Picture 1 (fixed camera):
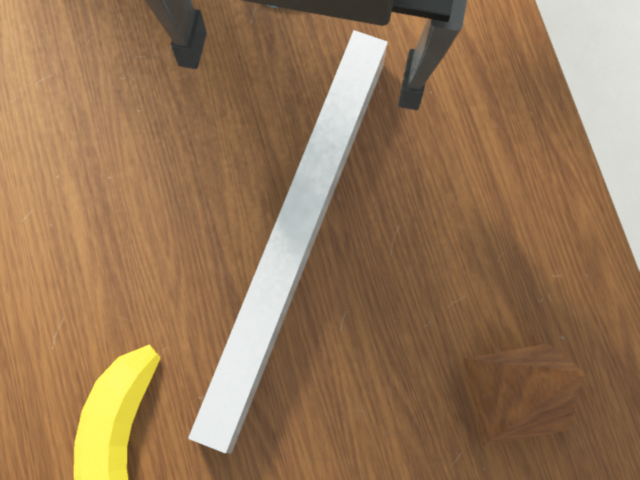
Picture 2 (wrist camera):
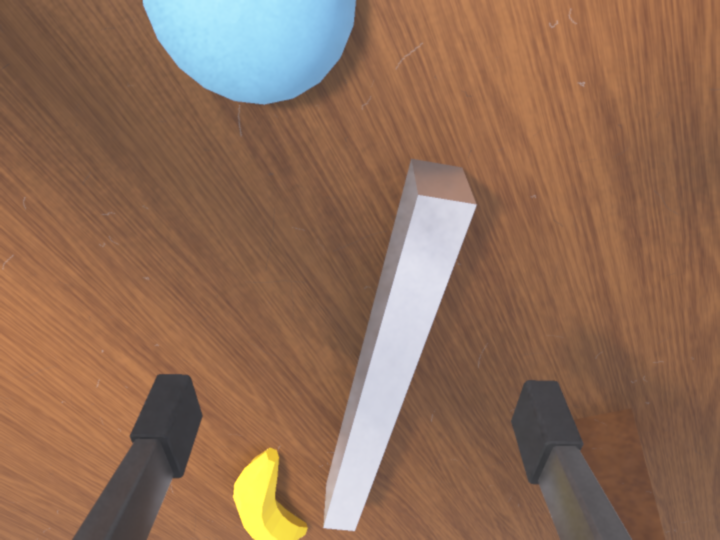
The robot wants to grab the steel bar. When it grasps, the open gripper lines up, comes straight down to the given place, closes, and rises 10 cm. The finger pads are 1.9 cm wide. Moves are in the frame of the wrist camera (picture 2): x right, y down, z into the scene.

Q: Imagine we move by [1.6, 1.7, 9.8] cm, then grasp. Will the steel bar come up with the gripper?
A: Yes

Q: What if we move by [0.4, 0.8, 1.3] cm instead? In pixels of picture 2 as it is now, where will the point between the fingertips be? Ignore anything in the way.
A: [367, 411]

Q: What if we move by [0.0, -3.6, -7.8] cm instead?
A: [354, 304]

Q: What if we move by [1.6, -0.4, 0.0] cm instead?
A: [406, 386]

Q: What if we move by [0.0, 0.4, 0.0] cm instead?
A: [358, 410]

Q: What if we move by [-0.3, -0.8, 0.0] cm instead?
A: [349, 374]

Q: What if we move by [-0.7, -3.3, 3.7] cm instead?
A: [339, 290]

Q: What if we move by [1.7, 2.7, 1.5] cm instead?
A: [406, 462]
